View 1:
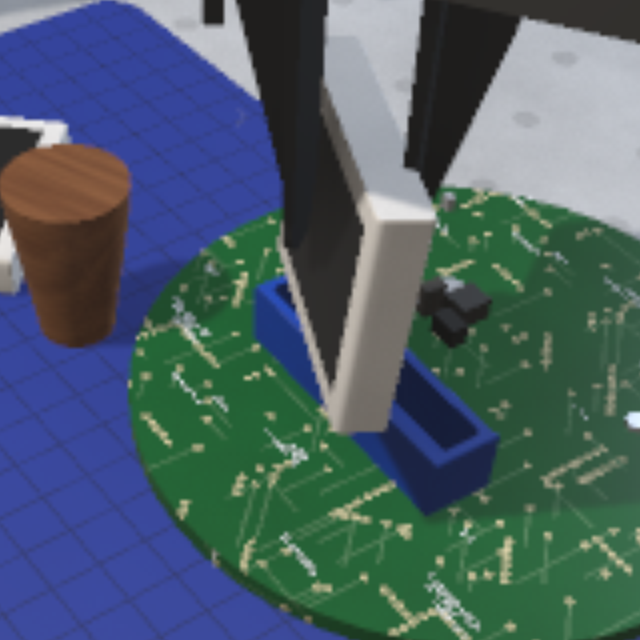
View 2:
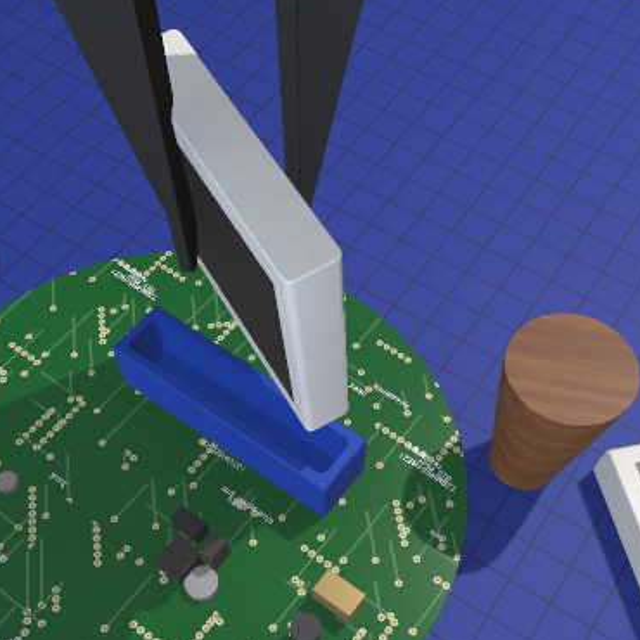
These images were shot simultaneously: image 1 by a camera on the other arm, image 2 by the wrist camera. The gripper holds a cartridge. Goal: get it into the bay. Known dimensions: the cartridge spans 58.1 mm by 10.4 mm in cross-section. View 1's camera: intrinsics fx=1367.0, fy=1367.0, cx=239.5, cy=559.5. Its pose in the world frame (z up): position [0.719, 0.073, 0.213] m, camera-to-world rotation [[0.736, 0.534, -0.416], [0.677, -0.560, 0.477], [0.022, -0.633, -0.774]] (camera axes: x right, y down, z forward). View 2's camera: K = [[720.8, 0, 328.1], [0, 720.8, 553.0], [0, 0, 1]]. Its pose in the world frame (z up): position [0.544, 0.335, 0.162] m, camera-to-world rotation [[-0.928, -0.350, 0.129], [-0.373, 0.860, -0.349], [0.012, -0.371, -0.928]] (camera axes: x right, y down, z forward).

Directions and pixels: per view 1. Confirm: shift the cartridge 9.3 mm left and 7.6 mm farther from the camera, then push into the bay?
Not yet. That move goes the wrong way. Tilt the cartridge's upper end 4 degrees left and 2 degrees closer to the camera, pivoting on its lower end. Turn it 23 degrees counterclockwise, as seen from its upper end. Shift the cartridge 9.3 mm right and 7.6 mm farther from the camera. Then guide it straight in.
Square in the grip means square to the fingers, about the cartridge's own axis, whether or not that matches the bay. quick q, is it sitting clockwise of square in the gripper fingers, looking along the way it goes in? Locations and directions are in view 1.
no
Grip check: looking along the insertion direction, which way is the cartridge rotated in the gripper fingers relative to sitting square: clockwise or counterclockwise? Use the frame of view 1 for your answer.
Counterclockwise
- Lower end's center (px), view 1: (328, 332)
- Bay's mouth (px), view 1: (371, 357)
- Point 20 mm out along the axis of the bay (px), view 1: (381, 281)
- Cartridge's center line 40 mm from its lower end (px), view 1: (361, 155)
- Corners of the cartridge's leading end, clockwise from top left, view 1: (276, 244), (324, 243), (388, 432), (333, 434)
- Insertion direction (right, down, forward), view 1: [-0.02, 0.63, 0.77]
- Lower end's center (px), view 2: (264, 324)
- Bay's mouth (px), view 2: (235, 392)
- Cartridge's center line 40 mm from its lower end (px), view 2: (234, 179)
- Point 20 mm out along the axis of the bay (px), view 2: (225, 336)
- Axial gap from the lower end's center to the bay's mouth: 12.2 mm
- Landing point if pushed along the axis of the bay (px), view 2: (268, 358)
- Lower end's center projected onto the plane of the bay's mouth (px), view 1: (324, 377)
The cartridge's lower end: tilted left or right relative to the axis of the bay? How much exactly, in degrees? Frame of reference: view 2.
Right, 4 degrees
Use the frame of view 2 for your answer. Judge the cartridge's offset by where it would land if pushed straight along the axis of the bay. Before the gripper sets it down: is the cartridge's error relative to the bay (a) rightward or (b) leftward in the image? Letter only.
a
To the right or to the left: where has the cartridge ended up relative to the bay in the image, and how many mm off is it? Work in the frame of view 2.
To the right, 8.7 mm
